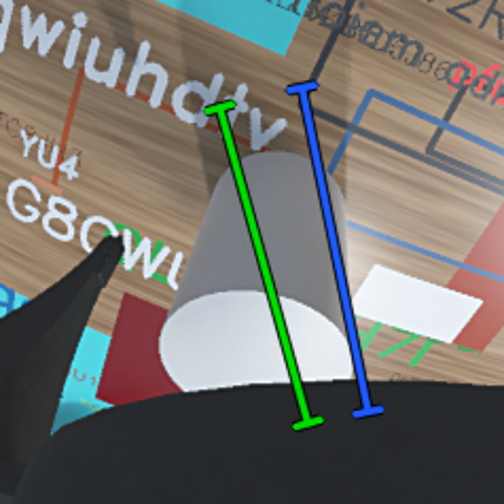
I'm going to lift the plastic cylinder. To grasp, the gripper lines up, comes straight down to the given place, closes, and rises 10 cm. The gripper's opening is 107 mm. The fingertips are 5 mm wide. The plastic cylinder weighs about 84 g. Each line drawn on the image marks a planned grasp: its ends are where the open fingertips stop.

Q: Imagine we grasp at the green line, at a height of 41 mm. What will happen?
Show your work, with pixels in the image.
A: Open fingertips: [219, 107] and [308, 423]
Way in: clear.
The fingers overlap it by 24 mm from their tips.
Width at the pads: 42 mm
Once gripped, the pads press on it head-on.
Weight: about 84 g
Center of mass: [268, 274], 1 mm horizontally from the middle of where it's gripped
The pads can hold that.
Answer: It's held firmly, and lifts cleanly.
